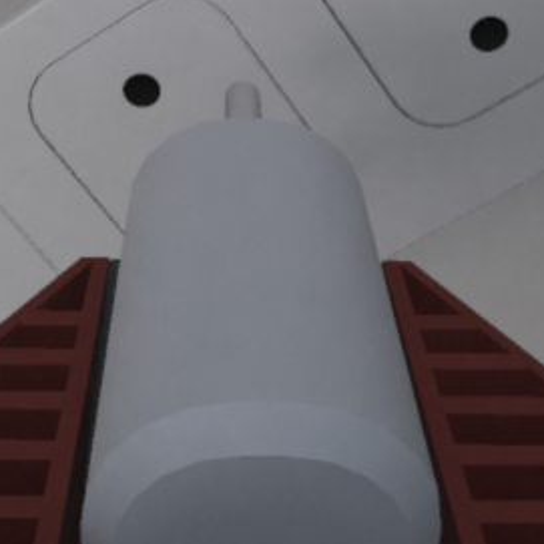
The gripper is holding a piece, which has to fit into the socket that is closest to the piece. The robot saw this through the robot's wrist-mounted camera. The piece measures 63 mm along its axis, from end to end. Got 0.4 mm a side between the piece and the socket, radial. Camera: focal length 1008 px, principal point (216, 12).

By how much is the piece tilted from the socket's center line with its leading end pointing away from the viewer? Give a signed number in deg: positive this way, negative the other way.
0
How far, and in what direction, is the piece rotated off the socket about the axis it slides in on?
35 degrees clockwise
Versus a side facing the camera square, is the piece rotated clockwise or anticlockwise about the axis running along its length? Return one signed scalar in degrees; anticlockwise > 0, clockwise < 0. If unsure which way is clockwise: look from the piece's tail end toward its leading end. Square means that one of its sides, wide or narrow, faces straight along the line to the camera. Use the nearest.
-3
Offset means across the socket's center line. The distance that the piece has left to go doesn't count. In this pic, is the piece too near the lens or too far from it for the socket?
Too near
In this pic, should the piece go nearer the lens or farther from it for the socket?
Farther
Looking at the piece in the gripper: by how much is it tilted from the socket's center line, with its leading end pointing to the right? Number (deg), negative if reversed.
0
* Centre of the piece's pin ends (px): (240, 161)
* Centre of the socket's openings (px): (182, 141)
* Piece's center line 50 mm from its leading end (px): (253, 468)
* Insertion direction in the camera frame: [0.00, -0.37, 0.93]
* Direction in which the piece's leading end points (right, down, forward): [0.00, -0.37, 0.93]
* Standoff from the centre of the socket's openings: 9.2 mm
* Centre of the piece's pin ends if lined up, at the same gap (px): (179, 176)
